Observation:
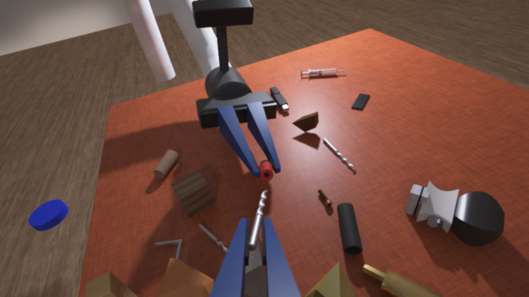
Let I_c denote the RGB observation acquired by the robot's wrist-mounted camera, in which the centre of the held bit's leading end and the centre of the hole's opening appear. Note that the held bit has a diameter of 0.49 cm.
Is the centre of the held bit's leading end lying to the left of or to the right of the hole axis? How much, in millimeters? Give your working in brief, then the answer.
Leading end at (265,191), hole at (266,175)
Gap along the axis ≈ 27.7 mm
Pushed straight in, it lands at (263,177)
Its miss has a component of 3.1 px left
Scale that way ≈ 1.11 px/mm
Offset = 3.1 / 1.11 = 2.8 mm
Final answer: Left, 2.8 mm
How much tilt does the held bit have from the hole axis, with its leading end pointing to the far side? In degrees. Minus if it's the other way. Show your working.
Leading end at (265,191)
50 mm back along its center line: (256,226)
If it were straight, that would be at (267,229)
The difference has a component of 3.4 px to the near side
At about 1.34 px/mm, that's 3.4 / 1.34 = 2.5 mm
Its tail end leans asin(2.5 / 50) = 3° that way, so its leading end points to the far side
Final answer: +3
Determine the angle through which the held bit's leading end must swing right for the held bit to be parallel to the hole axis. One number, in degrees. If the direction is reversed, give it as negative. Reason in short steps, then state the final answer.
Leading end at (265,191)
50 mm back along its center line: (256,226)
If it were straight, that would be at (267,229)
The difference has a component of 10.7 px left
At about 1.58 px/mm, that's 10.7 / 1.58 = 6.8 mm
Its tail end leans asin(6.8 / 50) = 8° that way, so its leading end points right
Final answer: -8
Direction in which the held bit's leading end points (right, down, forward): [0.11, -0.28, 0.95]
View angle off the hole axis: 25 degrees
